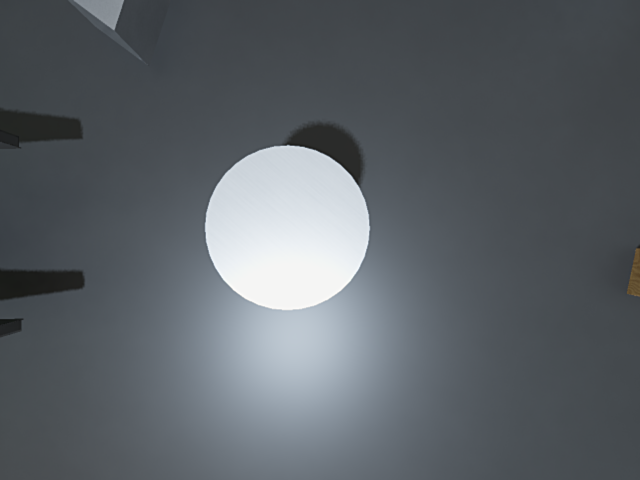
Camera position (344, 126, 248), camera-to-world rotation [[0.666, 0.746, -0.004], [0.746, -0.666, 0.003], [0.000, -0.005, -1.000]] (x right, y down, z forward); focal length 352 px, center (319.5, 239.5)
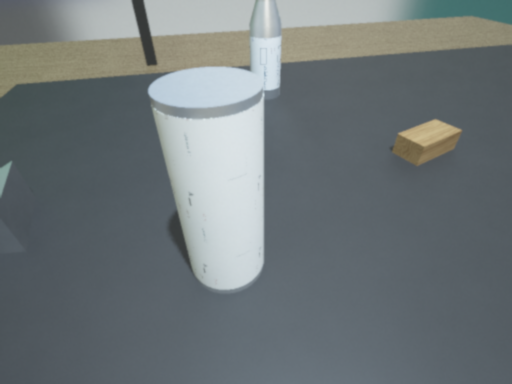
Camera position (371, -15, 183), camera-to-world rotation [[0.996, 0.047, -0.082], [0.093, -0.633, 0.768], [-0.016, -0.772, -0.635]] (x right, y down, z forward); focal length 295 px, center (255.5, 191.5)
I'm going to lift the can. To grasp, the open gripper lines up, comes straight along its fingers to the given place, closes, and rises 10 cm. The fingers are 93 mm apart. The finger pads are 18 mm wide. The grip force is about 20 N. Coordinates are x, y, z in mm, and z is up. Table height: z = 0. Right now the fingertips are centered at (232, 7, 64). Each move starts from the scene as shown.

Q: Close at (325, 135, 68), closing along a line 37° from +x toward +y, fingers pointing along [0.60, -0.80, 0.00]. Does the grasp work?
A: No.

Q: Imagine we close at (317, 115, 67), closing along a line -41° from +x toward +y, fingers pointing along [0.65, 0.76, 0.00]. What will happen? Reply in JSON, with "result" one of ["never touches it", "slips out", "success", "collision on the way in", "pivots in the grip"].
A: {"result": "slips out"}

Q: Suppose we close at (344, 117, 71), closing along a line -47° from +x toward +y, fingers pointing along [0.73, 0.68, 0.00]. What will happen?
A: It's held firmly, and lifts cleanly.

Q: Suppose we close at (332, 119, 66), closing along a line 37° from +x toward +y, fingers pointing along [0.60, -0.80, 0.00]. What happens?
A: It's held firmly, and lifts cleanly.

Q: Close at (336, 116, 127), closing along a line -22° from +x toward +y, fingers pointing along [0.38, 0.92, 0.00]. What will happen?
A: It's held firmly, and lifts cleanly.

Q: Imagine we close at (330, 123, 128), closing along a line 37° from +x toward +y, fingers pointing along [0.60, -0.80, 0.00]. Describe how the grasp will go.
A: It's held firmly, and lifts cleanly.
